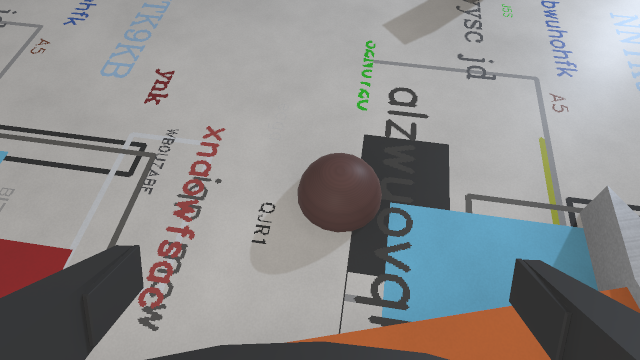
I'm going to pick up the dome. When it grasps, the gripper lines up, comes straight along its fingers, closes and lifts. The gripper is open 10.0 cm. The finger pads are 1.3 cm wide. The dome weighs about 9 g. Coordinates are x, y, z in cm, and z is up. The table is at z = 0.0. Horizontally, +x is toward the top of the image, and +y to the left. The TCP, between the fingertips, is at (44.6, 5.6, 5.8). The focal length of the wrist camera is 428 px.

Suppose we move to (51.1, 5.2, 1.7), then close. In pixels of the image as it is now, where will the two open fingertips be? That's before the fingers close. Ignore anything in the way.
(217, 162) and (447, 169)

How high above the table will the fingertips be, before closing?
1.7 cm

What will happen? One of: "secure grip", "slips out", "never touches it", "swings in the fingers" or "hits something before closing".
slips out

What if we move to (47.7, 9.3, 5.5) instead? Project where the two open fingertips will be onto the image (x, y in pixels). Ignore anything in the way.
(50, 179) and (364, 189)

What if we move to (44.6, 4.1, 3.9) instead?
(210, 290) and (536, 302)

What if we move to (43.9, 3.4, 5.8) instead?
(218, 289) and (601, 304)

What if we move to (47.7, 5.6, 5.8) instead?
(165, 173) and (486, 183)

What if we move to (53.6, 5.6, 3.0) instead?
(210, 100) and (436, 107)

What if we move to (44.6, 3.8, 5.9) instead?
(206, 264) and (579, 278)
